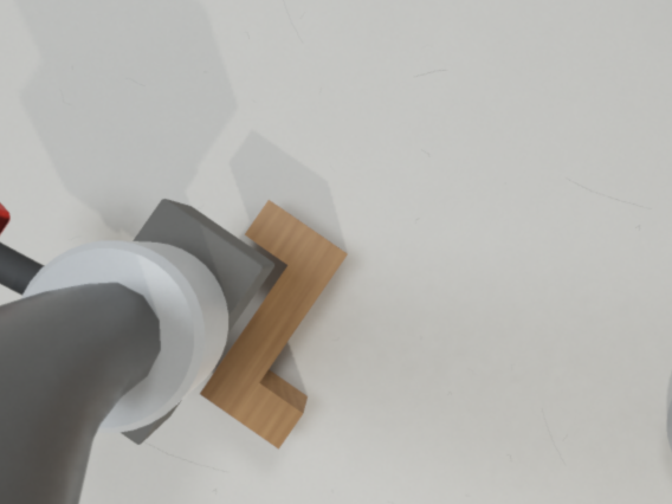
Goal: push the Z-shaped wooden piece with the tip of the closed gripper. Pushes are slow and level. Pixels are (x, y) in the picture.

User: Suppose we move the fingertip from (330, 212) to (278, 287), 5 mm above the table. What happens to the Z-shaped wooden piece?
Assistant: It slides, and turns counterclockwise by about 5° (seen from above).
